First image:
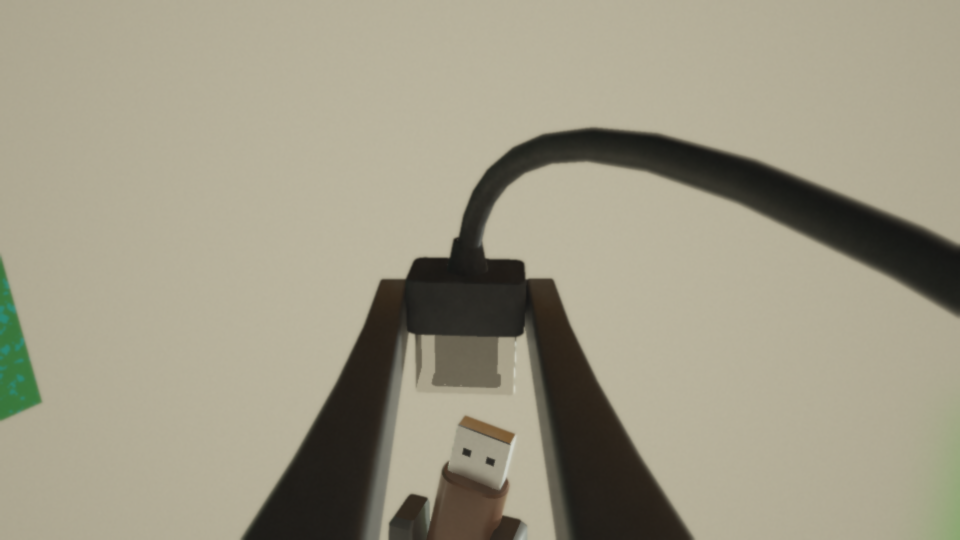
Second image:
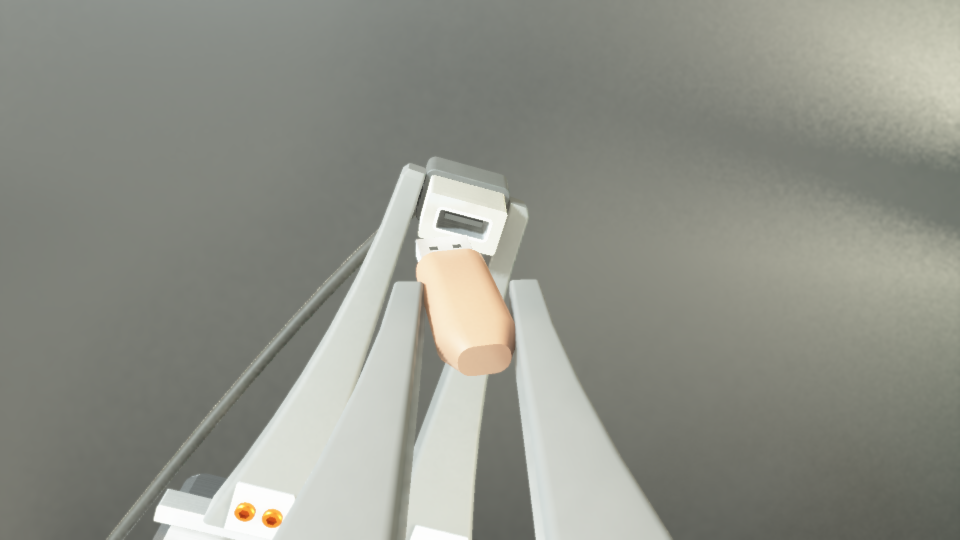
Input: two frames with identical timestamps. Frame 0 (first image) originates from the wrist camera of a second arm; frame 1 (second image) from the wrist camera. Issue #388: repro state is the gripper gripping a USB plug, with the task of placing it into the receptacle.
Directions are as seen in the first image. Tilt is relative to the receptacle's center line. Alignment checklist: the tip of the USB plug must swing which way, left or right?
left

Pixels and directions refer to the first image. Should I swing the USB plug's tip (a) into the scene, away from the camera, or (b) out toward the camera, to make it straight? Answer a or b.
a

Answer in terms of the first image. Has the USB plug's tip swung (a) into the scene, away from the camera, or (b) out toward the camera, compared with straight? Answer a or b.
b

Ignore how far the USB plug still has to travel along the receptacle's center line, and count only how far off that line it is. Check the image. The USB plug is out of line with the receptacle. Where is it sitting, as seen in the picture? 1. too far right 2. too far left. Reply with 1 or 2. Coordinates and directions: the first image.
1

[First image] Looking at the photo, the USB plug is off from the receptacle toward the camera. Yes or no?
Yes

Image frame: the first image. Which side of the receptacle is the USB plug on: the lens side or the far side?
the lens side

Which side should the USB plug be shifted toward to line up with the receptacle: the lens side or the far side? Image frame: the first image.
the far side
